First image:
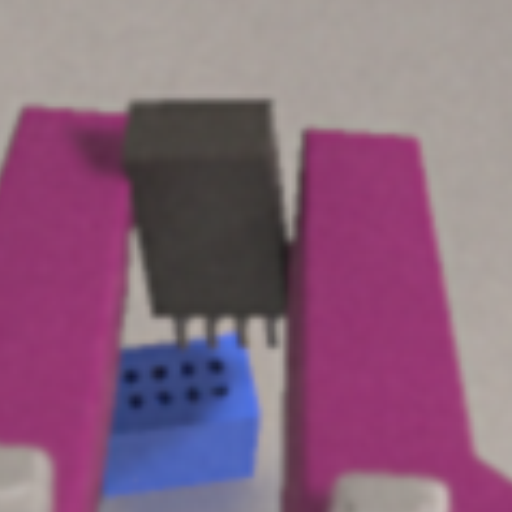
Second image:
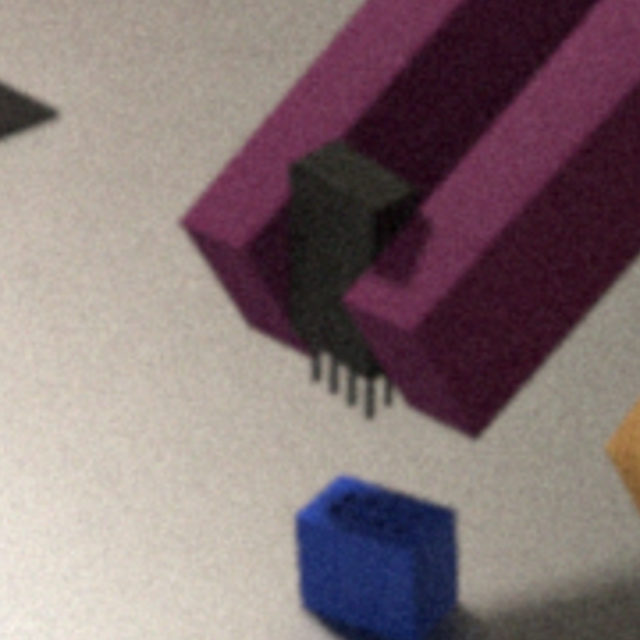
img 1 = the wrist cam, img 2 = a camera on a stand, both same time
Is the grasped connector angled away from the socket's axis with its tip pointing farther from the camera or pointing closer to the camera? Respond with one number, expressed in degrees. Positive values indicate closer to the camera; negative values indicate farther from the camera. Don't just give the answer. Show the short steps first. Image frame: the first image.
If it were straight, the grasped connector would be seen about 32° from end-on
It's seen about 36° from end-on
Its top leans 36 - 32 = 4° farther from the camera, so its tip points closer to the camera
Answer: 4
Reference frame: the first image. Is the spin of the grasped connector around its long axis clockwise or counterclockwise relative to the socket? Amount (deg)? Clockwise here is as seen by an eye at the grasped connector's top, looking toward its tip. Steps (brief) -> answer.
Across its tip, its midline runs from (179, 332) to (278, 332)
Matched to the socket, that would run from (180, 342) to (277, 322)
So it's rolled about 14° clockwise
Answer: 14° clockwise
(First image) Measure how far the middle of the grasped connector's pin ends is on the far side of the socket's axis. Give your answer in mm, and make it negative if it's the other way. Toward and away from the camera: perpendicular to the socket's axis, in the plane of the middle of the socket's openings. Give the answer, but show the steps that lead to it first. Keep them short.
The first image: tip at (229, 332), socket at (175, 383)
The second image: tip at (352, 392), socket at (375, 512)
Let g be the gap along the axis, d the offset away from the first image's camera, and s the offset to the right in the first image
s ≈ 4.2 mm
In the first image it looks 4.5 mm out along the axis: 0.5 g + 0.86 d - 0.02 s = 4.5
In the second image it looks 12.1 mm out along the axis: 0.83 g - 0.38 d + 0.41 s = 12.1
Solving: g = 11.8 mm, d = -1.5 mm
Answer: -1.5
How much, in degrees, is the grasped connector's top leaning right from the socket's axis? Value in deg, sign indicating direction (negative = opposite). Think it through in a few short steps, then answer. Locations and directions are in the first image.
Tip at (229, 332)
20 mm back along its center line: (205, 182)
If it were straight, that would be at (241, 198)
The difference has a component of 37.2 px left
At about 12.84 px/mm, that's 37.2 / 12.84 = 2.9 mm
Its top leans asin(2.9 / 20) = 8° that way, so its tip points right
Answer: -8
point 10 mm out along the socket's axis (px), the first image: (179, 324)
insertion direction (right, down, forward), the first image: [-0.06, 0.58, 0.81]
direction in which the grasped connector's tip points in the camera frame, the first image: [0.08, 0.64, 0.76]
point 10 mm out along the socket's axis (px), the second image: (371, 428)
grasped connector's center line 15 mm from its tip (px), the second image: (353, 273)
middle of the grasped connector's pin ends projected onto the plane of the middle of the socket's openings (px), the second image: (357, 490)
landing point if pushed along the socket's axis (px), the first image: (222, 402)
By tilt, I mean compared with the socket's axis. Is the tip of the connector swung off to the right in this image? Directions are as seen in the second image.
No.
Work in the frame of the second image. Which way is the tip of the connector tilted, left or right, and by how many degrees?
Left, 3 degrees
